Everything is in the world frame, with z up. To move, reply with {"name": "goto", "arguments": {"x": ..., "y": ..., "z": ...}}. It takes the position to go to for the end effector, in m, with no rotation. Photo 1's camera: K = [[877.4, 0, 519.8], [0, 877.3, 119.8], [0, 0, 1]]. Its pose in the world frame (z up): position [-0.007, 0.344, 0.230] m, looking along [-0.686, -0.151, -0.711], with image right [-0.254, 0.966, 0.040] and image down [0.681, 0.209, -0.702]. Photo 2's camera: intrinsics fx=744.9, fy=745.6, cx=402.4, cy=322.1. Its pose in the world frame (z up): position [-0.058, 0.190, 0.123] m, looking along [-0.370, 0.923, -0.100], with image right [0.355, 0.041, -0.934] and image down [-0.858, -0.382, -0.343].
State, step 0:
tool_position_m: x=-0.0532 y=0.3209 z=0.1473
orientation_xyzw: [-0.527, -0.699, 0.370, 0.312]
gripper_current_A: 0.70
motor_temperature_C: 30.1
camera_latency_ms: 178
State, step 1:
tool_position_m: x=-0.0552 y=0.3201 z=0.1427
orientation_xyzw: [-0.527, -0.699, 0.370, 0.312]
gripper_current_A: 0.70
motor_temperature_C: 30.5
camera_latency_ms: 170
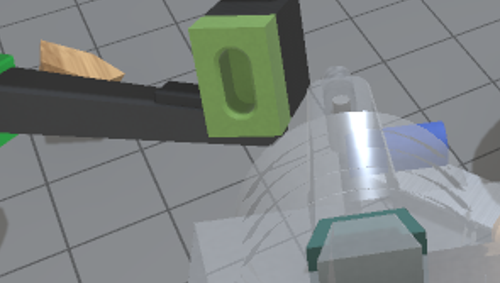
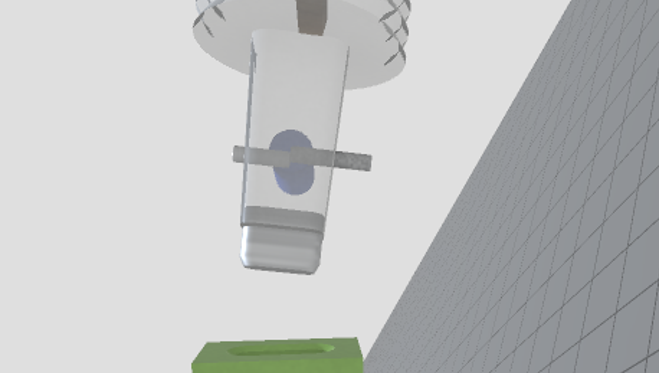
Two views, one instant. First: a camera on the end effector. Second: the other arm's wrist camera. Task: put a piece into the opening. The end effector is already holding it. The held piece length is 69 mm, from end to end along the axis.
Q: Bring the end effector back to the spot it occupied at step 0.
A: {"name": "goto", "arguments": {"x": -0.0532, "y": 0.3209, "z": 0.1473}}

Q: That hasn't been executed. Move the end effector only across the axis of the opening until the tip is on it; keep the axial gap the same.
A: {"name": "goto", "arguments": {"x": -0.0500, "y": 0.3019, "z": 0.1407}}
